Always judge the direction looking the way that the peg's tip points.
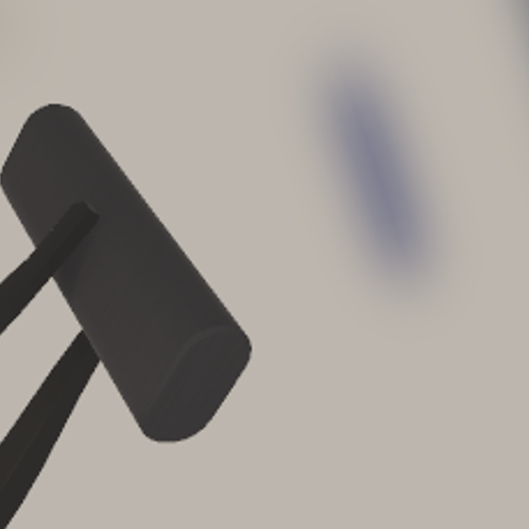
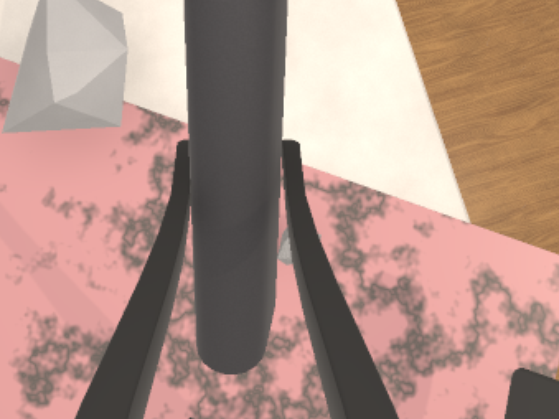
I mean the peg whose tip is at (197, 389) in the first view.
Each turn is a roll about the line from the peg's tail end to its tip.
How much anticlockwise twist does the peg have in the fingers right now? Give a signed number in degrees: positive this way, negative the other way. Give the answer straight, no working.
-13
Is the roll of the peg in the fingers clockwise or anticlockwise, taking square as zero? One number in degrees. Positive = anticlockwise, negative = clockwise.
-13
